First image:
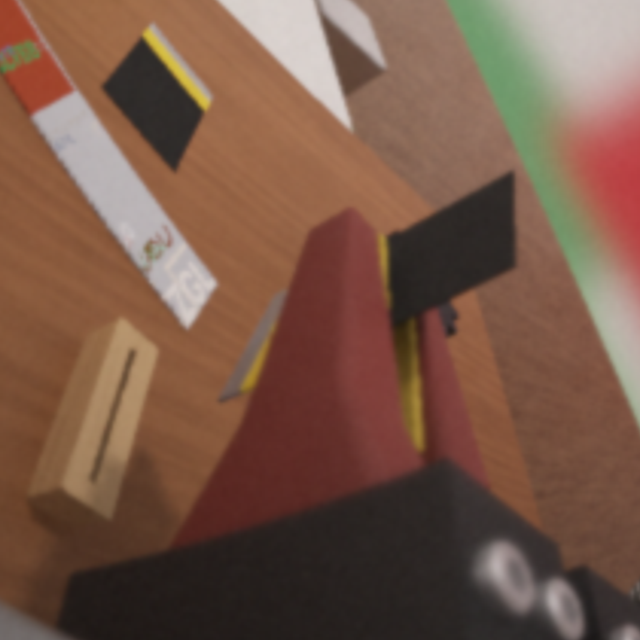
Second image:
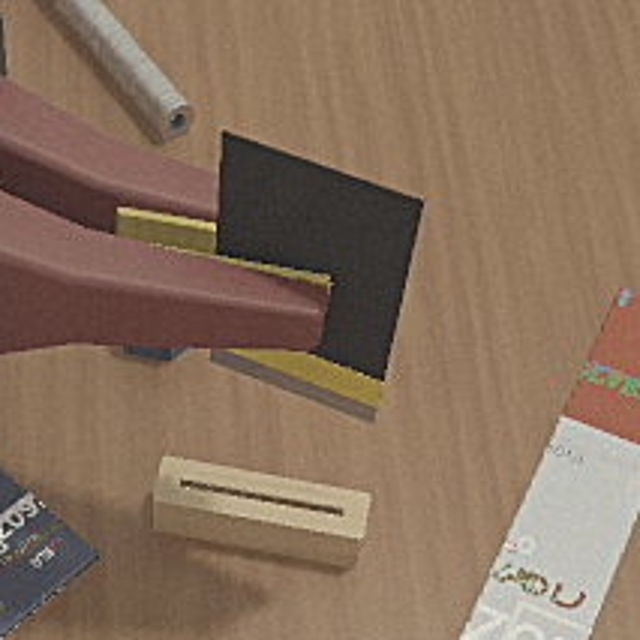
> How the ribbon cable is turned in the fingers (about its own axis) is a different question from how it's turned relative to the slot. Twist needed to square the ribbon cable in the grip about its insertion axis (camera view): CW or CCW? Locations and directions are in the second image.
CCW
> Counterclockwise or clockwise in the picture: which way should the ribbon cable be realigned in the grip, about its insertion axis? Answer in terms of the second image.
counterclockwise
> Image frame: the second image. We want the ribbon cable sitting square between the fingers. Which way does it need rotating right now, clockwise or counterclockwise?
It needs rotating counterclockwise, by 15°.
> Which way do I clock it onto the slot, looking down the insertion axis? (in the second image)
Counterclockwise
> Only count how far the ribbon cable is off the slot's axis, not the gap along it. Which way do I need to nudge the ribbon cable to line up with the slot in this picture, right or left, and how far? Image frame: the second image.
Left, 2.1 mm
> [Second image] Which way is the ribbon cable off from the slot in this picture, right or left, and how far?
Right, 2.1 mm
